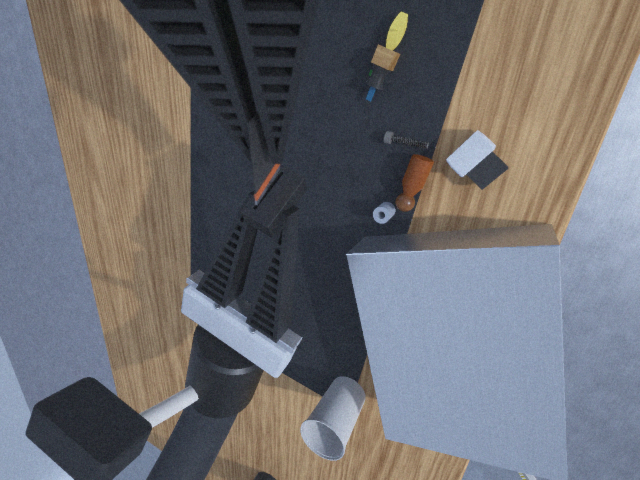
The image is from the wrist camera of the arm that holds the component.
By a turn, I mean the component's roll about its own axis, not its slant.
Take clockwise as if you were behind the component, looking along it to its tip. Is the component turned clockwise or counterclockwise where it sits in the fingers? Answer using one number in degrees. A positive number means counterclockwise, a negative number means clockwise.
-20
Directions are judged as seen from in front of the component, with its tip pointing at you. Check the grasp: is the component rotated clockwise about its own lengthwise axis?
No
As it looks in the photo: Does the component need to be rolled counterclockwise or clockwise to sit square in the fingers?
Counterclockwise
